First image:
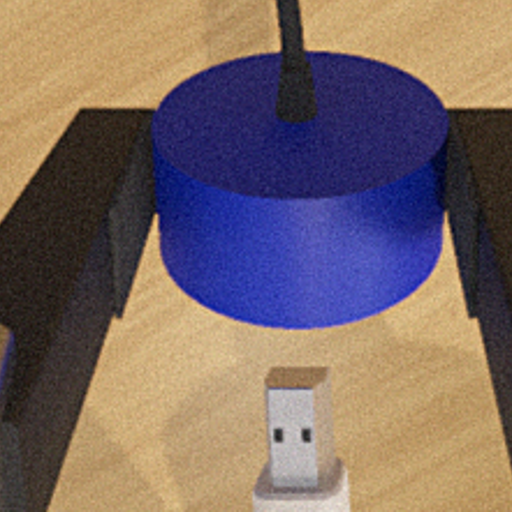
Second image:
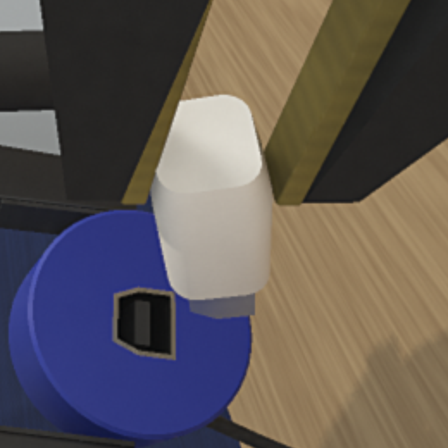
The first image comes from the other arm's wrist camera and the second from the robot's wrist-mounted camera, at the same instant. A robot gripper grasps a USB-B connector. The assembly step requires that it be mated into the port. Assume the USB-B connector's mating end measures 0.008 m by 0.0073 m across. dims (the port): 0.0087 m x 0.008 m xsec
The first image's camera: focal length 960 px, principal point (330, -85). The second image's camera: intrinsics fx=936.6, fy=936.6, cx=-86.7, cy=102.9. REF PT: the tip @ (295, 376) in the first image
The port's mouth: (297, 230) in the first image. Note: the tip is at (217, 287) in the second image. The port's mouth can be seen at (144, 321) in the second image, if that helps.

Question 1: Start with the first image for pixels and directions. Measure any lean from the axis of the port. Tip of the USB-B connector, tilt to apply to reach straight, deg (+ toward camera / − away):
23°

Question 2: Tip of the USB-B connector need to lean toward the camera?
Yes

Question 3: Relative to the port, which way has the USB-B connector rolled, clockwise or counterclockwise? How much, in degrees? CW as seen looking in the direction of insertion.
Counterclockwise, 7°

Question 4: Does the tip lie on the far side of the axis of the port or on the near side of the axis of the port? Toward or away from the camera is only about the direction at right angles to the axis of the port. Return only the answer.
Far side
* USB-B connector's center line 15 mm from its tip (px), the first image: (301, 498)
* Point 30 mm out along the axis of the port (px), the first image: (300, 428)
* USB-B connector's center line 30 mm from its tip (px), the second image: (207, 182)
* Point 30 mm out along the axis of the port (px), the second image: (224, 265)
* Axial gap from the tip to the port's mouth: 23.3 mm
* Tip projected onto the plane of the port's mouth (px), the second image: (156, 327)
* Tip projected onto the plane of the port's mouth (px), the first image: (293, 222)
